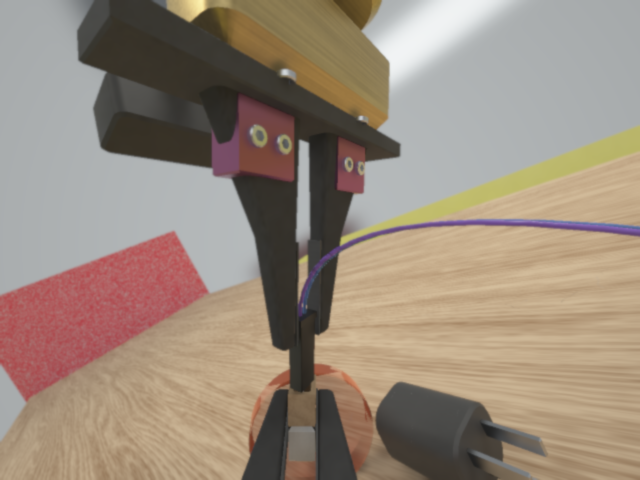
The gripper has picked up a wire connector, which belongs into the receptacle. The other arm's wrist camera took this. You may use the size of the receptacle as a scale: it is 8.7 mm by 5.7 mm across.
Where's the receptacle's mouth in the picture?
[302, 383]

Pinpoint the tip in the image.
[302, 384]

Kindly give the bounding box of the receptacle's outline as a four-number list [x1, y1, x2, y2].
[293, 376, 311, 391]

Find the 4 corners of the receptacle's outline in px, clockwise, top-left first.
[295, 376], [311, 376], [311, 391], [293, 391]

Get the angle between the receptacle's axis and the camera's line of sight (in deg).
58.9

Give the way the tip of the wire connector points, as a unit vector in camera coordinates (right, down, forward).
[0.00, 0.99, 0.14]

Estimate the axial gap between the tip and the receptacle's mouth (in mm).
1

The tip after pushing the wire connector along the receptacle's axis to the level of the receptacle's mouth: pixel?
[302, 388]

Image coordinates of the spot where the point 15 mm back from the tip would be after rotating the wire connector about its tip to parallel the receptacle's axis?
[302, 339]

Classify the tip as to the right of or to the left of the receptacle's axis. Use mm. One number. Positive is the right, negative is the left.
0

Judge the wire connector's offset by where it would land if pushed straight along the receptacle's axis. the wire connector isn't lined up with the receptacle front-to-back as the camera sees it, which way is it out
forward, toward the camera

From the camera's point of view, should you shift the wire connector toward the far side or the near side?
The far side

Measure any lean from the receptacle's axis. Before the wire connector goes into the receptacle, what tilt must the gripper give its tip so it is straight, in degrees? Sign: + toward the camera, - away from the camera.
+4.1°

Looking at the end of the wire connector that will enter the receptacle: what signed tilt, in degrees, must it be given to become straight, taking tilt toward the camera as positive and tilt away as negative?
4.1°

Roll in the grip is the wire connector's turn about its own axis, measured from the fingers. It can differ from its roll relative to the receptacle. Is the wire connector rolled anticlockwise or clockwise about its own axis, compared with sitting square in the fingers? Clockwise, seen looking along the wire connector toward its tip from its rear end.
Anticlockwise

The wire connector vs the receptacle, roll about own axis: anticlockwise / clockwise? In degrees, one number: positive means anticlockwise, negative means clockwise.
-29.5

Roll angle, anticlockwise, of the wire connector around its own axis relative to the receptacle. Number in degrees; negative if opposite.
-29.5
